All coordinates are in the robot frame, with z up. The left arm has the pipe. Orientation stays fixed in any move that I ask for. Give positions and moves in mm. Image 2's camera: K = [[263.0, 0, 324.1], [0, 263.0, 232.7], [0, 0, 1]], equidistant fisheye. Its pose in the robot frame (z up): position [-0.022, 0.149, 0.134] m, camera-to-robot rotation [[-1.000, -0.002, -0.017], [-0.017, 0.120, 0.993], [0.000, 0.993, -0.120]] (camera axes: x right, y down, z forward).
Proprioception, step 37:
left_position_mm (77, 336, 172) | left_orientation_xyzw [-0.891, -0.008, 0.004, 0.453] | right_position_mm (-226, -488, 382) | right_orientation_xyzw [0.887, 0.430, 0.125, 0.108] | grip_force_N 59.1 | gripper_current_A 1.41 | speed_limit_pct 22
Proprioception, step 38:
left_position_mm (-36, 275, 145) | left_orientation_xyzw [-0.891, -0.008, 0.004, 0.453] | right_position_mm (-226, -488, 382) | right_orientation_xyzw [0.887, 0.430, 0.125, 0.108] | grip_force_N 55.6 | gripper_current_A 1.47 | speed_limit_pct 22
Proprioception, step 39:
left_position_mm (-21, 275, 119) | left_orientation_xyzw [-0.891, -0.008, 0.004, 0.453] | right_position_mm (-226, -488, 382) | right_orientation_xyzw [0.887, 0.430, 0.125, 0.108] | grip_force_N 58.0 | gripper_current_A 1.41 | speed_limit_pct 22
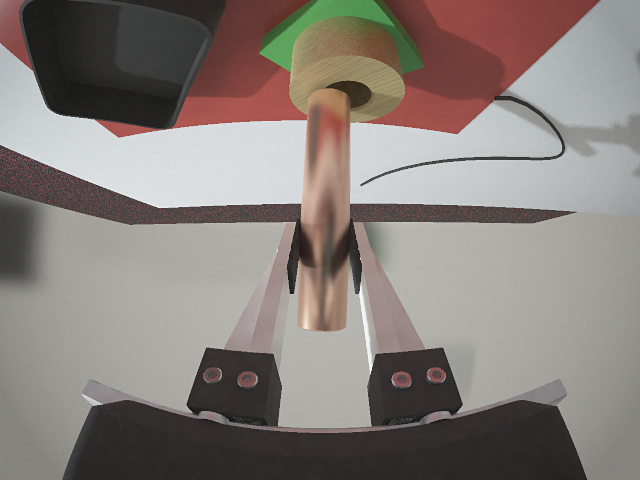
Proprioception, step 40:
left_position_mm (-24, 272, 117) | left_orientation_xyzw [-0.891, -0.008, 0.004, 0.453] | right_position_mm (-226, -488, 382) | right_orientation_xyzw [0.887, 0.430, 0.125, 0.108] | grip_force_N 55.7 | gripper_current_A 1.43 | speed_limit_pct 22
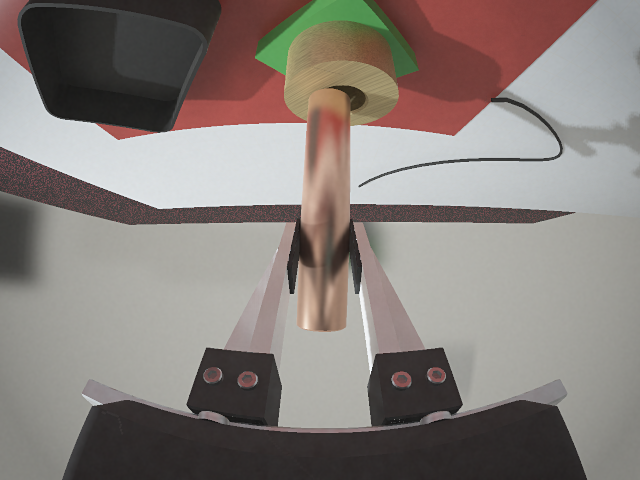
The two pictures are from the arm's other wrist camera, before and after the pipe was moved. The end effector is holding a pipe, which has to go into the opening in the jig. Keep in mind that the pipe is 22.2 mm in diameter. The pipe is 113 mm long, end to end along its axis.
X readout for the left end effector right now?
-24

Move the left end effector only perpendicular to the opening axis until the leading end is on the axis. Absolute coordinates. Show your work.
Now at (-24, 272, 117)
Move by (-7, 2, 0)
x: -24 - 7 = -31
y: 272 + 2 = 274
z: 117 + 0 = 117
Final answer: (-31, 274, 117)

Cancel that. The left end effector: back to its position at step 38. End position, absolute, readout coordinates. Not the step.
(-36, 275, 145)
